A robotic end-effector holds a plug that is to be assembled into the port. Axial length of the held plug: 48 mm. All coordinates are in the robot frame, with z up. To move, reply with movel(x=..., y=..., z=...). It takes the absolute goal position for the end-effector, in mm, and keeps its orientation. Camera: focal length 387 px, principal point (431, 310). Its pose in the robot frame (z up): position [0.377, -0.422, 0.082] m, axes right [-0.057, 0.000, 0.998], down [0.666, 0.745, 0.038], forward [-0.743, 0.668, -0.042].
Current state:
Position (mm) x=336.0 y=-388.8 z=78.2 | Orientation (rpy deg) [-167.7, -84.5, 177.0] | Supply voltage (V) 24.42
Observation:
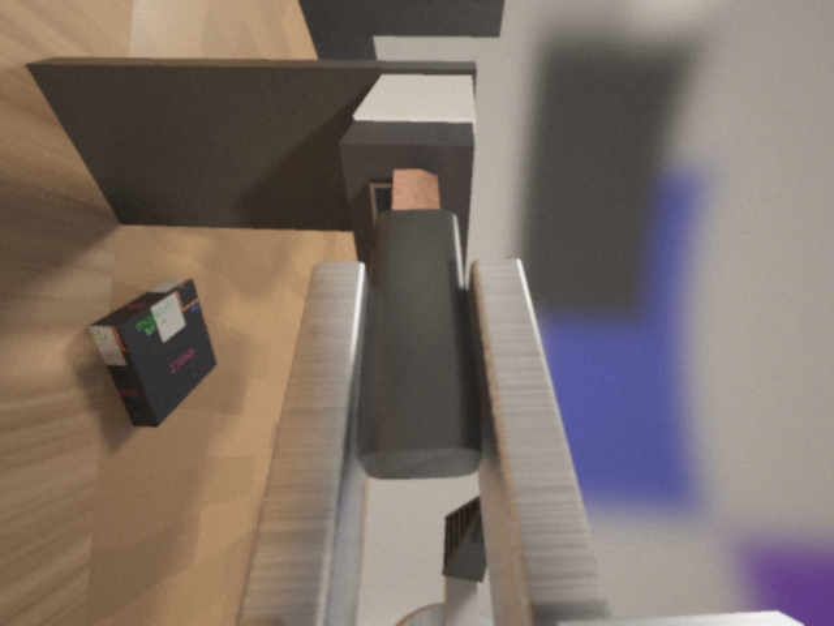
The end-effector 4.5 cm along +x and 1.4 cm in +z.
movel(x=381.0, y=-388.8, z=92.2)
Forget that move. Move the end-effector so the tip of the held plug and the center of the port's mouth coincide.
movel(x=332.3, y=-383.2, z=73.7)
